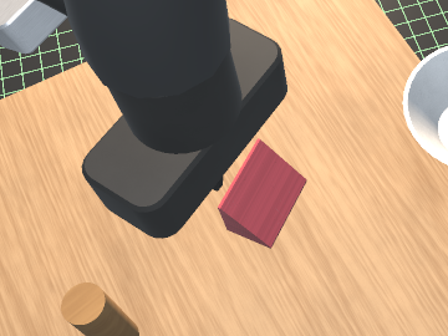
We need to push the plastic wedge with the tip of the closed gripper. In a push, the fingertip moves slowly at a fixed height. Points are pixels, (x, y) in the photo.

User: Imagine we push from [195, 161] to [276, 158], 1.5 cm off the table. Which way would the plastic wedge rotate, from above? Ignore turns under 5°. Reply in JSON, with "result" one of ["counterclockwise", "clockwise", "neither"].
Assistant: {"result": "clockwise"}
